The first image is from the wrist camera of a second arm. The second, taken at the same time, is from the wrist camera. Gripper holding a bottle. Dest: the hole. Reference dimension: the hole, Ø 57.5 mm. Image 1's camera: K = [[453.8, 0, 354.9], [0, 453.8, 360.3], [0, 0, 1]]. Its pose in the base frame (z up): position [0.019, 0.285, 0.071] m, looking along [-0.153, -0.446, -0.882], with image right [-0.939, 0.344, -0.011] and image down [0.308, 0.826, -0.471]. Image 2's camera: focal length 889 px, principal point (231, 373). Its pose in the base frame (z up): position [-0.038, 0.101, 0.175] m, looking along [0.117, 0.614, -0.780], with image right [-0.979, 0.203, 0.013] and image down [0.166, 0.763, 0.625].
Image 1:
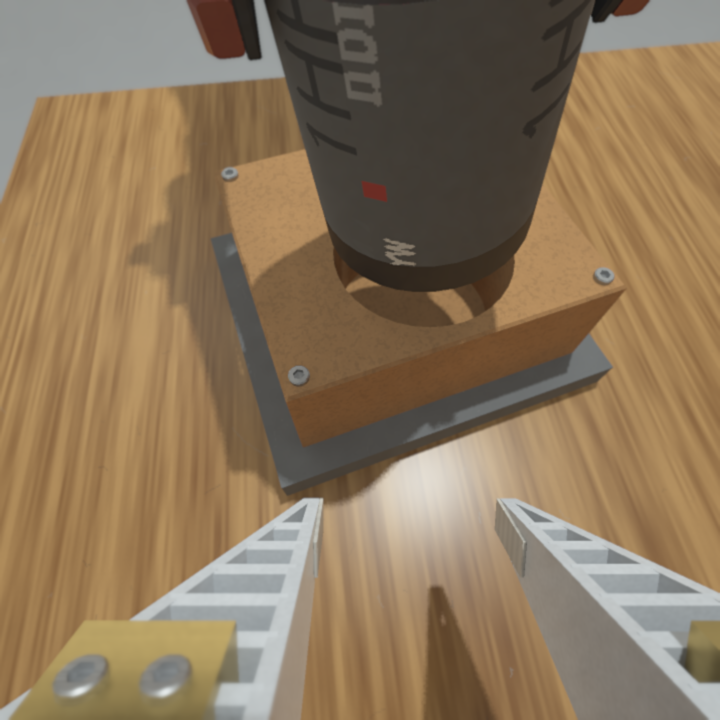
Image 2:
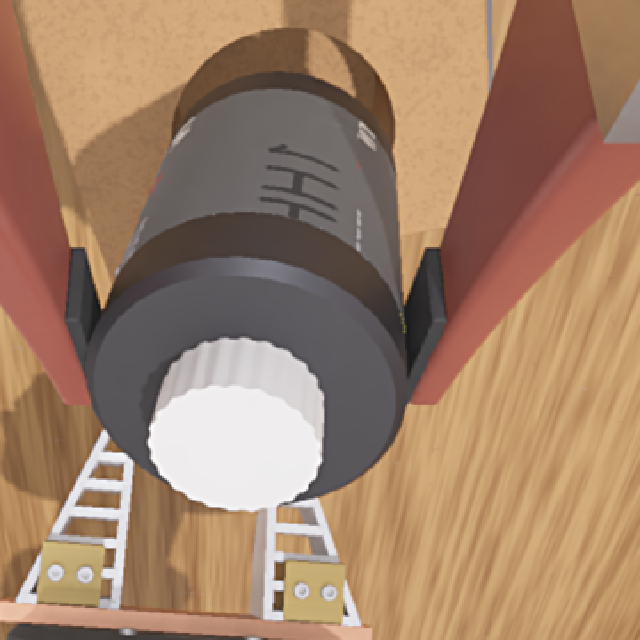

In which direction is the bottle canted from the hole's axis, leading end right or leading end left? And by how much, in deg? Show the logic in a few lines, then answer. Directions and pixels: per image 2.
Leading end at (279, 182)
50 mm back along its center line: (260, 298)
If it were straight, that would be at (293, 297)
The difference has a component of 33.6 px left
At about 5.04 px/mm, that's 33.6 / 5.04 = 6.7 mm
Its tail end leans asin(6.7 / 50) = 8° that way, so its leading end points right
=> 8° right

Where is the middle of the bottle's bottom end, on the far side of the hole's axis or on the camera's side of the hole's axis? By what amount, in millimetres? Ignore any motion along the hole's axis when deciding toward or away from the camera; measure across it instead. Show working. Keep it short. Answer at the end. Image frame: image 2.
Image 2: leading end at (279, 182), hole at (283, 142)
Image 1: leading end at (426, 213), hole at (423, 250)
Let g be the gap along the axis, d the offset away from image 2's camera, and s the offset to the right in image 2
s ≈ -2.1 mm
In image 2 it looks 9.2 mm out along the axis: 0.41 g + 0.91 d + 0.01 s = 9.2
In image 1 it looks 10.1 mm out along the axis: 0.67 g - 0.65 d + 0.36 s = 10.1
Solving: g = 18.1 mm, d = 2.0 mm
=> 2.0 mm to the far side

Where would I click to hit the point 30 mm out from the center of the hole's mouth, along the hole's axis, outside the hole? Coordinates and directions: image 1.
(437, 171)

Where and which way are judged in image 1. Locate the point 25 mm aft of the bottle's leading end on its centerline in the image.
(426, 135)

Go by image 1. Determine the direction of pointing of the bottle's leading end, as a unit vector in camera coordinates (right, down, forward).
[0.14, 0.44, 0.89]

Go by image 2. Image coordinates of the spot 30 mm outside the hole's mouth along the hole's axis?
(290, 197)

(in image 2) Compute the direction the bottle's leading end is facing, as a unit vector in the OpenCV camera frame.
[0.12, -0.63, 0.77]

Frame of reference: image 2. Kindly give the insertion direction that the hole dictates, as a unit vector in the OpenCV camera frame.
[-0.01, -0.63, 0.78]

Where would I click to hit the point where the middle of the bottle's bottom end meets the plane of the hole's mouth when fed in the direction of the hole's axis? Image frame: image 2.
(275, 150)

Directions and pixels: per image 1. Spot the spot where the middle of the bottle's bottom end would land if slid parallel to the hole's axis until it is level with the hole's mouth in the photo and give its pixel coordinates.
(419, 256)
